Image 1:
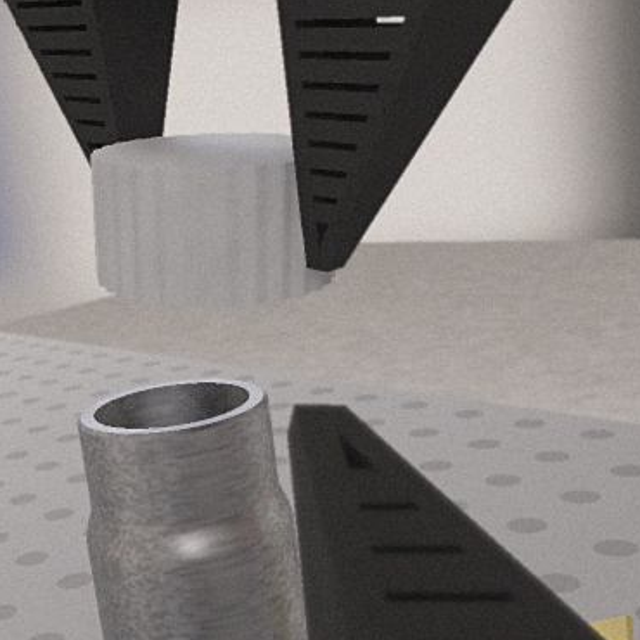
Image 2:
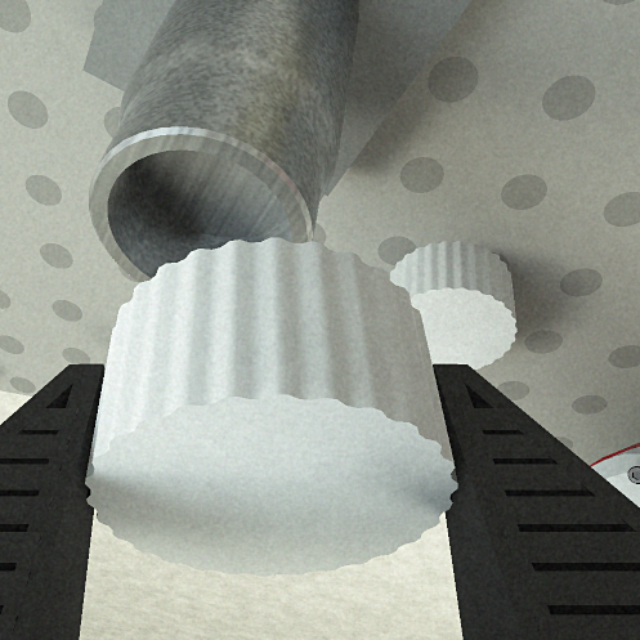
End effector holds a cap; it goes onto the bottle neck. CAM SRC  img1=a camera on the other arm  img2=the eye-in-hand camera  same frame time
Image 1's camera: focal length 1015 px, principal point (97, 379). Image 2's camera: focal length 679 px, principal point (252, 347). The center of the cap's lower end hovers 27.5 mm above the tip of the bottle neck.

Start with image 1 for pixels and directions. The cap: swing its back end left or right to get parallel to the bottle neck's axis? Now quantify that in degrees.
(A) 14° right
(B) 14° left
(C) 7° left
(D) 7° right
C
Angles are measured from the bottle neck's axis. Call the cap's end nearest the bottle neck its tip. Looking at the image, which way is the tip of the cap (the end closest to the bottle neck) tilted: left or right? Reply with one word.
left
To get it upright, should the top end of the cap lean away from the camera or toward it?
away
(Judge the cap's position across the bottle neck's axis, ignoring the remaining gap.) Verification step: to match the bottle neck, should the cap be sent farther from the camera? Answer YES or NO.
YES
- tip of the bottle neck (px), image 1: (171, 404)
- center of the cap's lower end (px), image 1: (214, 273)
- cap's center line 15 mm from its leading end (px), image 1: (213, 195)
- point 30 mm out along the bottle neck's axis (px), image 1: (150, 262)
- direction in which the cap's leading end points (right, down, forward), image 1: [0.05, 0.94, 0.35]
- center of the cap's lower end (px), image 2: (267, 357)
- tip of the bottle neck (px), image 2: (198, 231)
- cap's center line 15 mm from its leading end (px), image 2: (269, 444)
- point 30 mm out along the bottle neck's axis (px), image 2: (154, 362)
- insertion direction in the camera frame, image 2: [0.17, -0.75, 0.64]
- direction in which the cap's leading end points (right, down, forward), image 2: [0.00, -0.76, 0.65]
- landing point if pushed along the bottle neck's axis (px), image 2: (292, 235)
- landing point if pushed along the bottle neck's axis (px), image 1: (232, 410)
